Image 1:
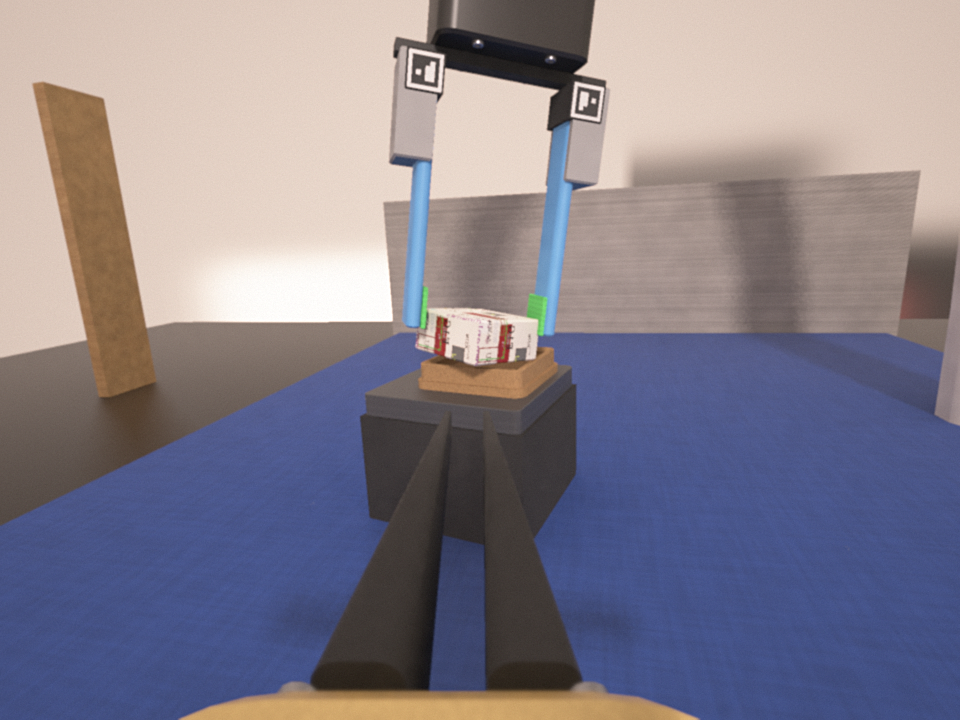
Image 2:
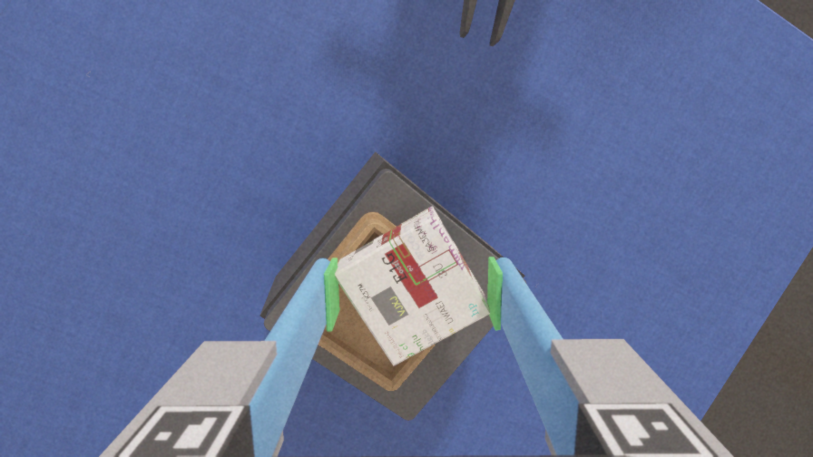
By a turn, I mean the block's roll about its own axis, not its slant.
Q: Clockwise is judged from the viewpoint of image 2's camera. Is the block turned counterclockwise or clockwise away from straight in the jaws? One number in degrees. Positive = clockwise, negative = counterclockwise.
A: -30

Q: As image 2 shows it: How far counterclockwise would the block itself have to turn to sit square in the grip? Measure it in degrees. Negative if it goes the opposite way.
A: -30

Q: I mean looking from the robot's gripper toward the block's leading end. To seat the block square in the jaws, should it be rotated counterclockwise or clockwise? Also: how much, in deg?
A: clockwise, 30°

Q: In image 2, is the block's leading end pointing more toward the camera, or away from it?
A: away

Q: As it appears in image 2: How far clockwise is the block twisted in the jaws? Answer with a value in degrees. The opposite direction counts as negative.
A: -30
